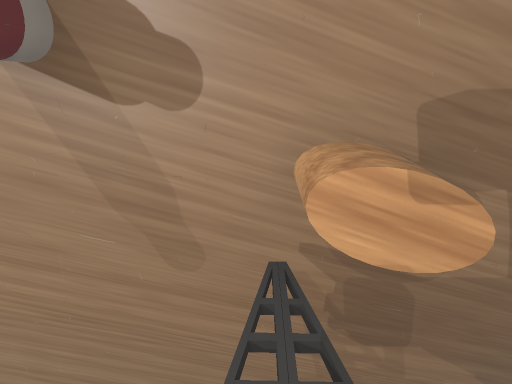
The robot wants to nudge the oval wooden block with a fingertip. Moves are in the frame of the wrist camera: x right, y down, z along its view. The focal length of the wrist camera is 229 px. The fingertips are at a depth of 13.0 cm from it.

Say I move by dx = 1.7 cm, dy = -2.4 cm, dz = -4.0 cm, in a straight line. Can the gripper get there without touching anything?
Yes.

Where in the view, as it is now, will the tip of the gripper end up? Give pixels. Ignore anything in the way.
(331, 239)
